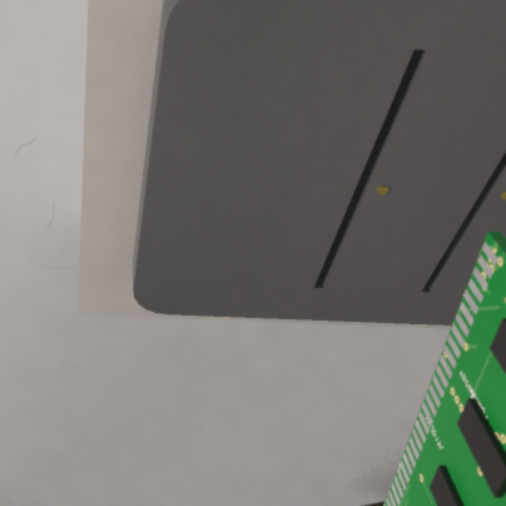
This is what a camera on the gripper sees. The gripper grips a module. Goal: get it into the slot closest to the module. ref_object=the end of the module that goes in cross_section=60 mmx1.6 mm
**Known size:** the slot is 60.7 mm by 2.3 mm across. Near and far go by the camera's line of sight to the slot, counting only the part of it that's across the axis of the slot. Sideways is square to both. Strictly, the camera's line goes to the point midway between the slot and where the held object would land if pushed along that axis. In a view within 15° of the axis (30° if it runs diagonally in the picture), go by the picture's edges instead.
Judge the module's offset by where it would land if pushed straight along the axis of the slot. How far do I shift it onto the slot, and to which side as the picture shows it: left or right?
0.7 mm to the right
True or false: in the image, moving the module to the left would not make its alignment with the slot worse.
False
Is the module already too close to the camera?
No
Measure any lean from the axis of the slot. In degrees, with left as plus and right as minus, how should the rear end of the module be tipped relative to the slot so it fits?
+5°
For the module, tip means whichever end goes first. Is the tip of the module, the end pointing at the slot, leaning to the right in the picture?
No
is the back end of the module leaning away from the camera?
no
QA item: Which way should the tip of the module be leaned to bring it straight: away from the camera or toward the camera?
The tip should be leaned 10° toward the camera.
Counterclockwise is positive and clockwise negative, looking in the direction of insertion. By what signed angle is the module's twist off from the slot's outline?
+3°
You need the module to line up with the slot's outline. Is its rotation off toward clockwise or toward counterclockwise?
It's off toward counterclockwise.
